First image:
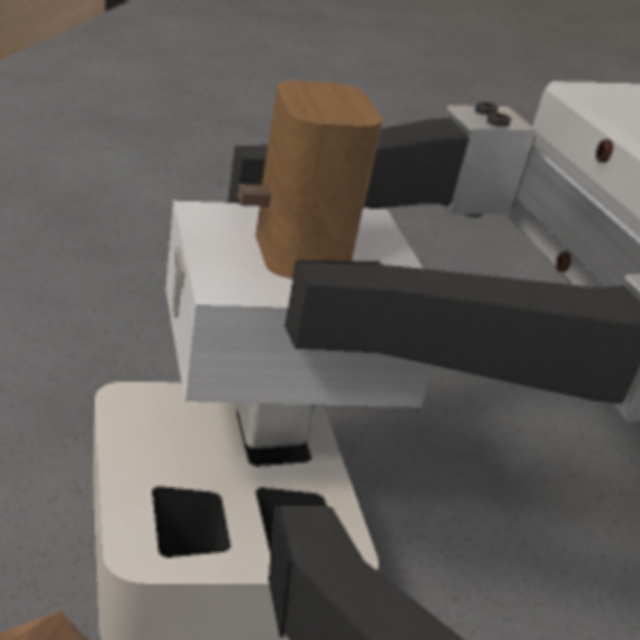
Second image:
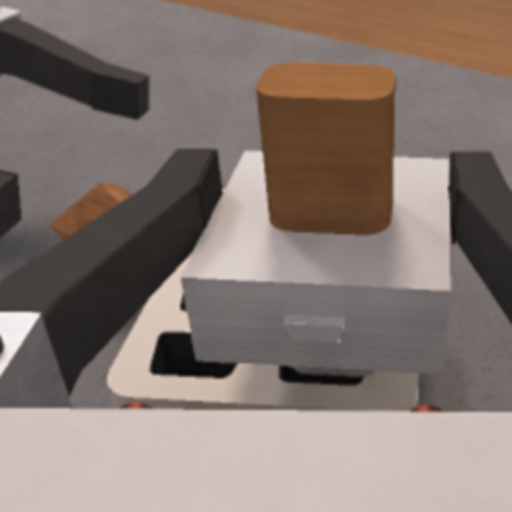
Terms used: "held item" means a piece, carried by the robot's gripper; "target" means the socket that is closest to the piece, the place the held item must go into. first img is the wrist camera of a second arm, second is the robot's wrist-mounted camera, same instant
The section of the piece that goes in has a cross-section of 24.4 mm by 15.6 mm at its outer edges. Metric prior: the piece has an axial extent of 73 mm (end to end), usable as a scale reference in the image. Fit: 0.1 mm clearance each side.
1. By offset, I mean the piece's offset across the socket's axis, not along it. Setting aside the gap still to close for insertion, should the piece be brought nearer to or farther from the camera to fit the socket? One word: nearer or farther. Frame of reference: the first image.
nearer
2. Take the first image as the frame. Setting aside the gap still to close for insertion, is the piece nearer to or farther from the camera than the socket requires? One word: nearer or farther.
farther
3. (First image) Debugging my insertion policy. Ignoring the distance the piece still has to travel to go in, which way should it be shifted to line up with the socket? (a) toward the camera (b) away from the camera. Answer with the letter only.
a
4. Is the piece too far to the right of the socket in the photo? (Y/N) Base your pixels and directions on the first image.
N
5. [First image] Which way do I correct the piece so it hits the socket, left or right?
right
